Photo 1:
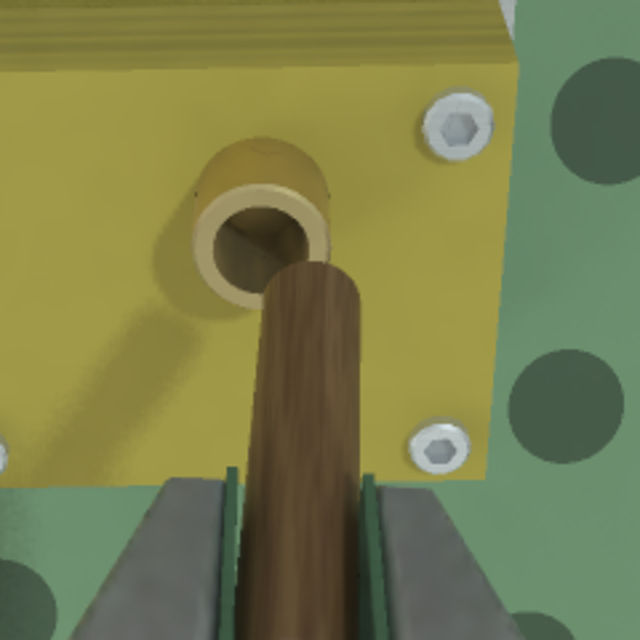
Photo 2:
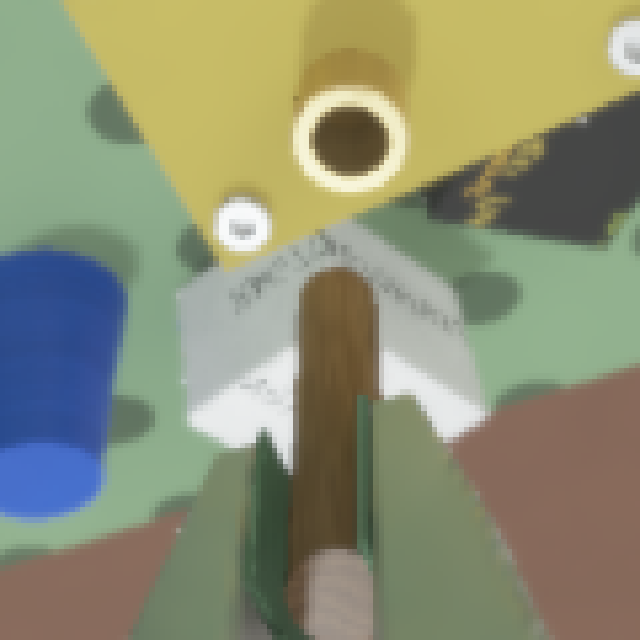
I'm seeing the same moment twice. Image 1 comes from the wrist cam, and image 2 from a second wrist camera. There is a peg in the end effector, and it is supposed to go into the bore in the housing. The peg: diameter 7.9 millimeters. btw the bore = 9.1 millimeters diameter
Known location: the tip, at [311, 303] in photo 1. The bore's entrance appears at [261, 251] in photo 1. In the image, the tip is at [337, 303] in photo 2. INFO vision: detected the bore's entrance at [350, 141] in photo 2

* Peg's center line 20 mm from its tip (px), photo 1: [304, 456]
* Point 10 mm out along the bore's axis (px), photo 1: [260, 304]
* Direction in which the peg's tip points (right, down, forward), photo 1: [0.04, -0.66, 0.75]
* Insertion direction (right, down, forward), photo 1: [-0.01, -0.63, 0.77]
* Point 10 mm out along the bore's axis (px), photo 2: [349, 184]
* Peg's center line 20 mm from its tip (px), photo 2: [338, 419]
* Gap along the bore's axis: 21 mm
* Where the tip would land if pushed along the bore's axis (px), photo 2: [340, 201]
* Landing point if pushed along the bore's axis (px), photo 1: [307, 190]
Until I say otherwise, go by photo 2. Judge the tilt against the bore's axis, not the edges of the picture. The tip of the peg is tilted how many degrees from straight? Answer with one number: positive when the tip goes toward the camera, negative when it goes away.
-3°
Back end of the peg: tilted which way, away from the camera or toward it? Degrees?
Toward the camera, 3°
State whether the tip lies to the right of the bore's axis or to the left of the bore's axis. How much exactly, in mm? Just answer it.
1 mm left
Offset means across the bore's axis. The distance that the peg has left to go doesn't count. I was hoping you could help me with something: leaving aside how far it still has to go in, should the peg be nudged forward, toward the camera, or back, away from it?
forward
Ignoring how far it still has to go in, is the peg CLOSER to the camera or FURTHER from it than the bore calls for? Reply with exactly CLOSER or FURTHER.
FURTHER
